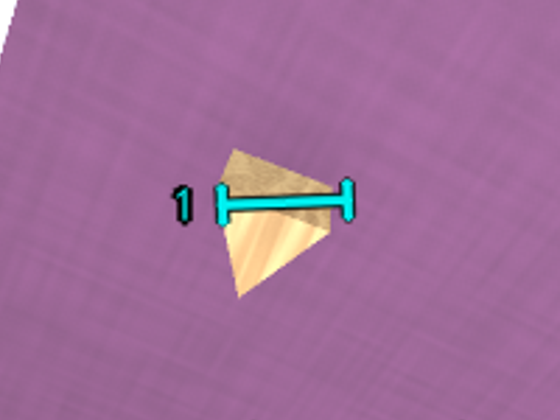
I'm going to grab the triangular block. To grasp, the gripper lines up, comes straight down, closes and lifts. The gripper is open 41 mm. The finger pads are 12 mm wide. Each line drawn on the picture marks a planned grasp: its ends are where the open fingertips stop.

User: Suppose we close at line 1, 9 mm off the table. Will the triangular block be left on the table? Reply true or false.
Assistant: false
